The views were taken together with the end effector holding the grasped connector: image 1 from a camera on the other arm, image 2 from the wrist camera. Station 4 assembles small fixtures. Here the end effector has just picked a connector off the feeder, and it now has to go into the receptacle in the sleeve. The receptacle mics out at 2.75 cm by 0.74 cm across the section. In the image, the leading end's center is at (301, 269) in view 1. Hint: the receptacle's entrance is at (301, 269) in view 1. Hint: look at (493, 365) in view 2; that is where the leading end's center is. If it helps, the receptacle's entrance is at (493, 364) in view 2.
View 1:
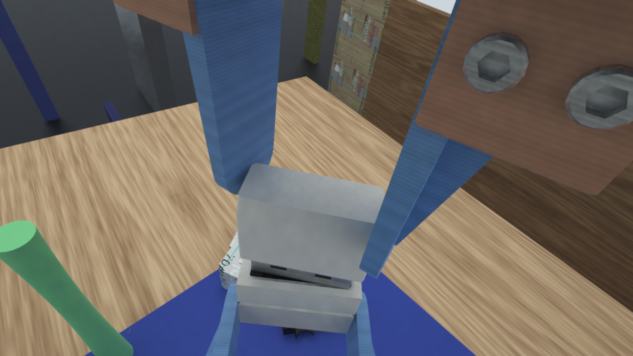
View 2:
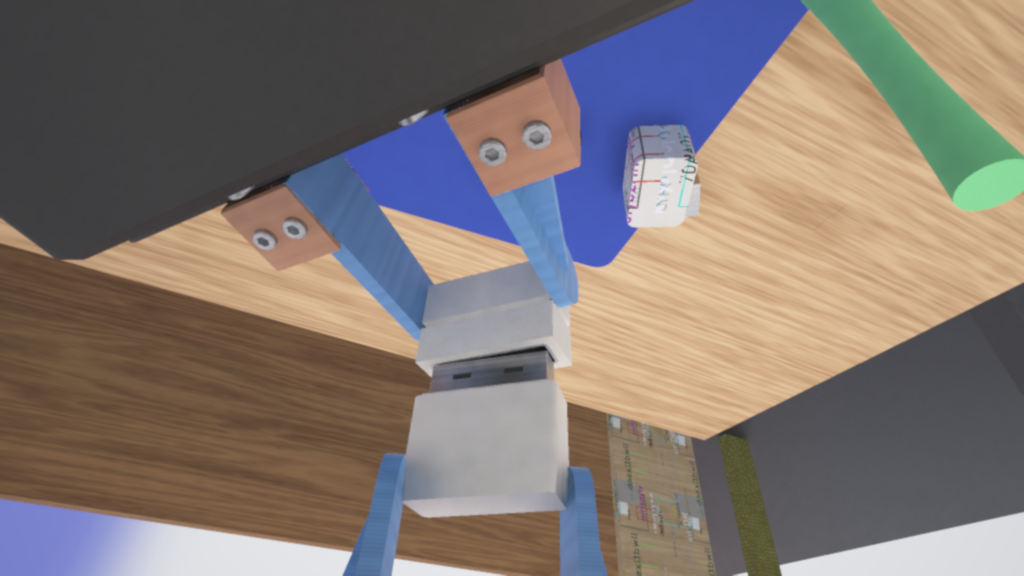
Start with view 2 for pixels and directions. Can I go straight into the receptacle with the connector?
Not yet. Twist the connector 5.7° counterclockwise, as seen from its tail end. Then guide it straight in.
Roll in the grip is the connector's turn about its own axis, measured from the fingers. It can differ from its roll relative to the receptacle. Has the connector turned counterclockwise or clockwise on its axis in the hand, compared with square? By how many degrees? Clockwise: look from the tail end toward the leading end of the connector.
23.0° counterclockwise
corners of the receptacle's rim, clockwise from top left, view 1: (254, 252), (350, 264), (351, 287), (249, 276)
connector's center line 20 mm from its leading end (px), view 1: (309, 223)
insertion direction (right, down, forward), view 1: [-0.12, 0.74, 0.67]
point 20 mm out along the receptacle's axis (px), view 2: (487, 450)
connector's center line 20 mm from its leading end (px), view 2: (487, 450)
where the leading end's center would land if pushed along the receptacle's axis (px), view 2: (493, 364)
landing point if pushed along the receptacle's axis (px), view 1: (301, 269)
